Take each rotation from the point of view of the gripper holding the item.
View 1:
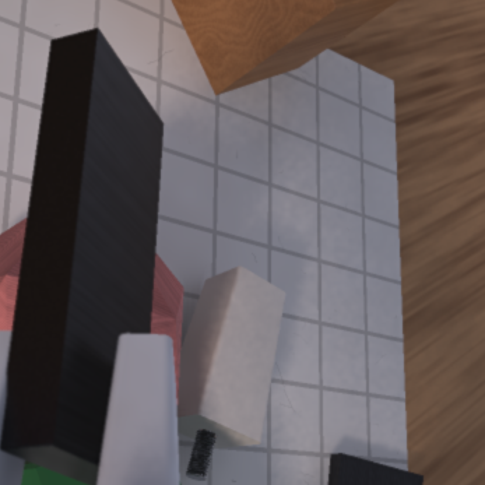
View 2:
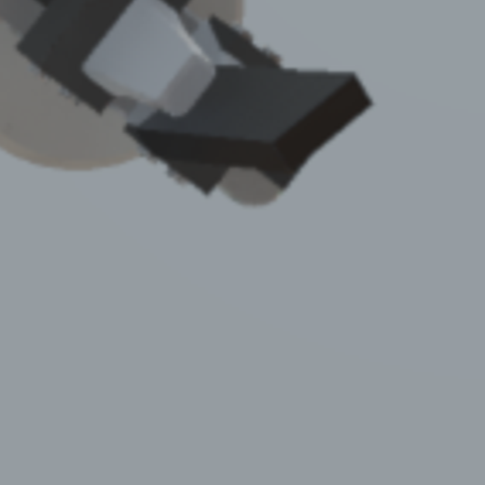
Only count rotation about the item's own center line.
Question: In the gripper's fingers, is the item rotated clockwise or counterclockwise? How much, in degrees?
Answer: 20 degrees counterclockwise
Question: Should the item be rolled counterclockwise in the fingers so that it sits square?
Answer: no
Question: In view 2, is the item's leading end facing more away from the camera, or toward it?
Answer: toward
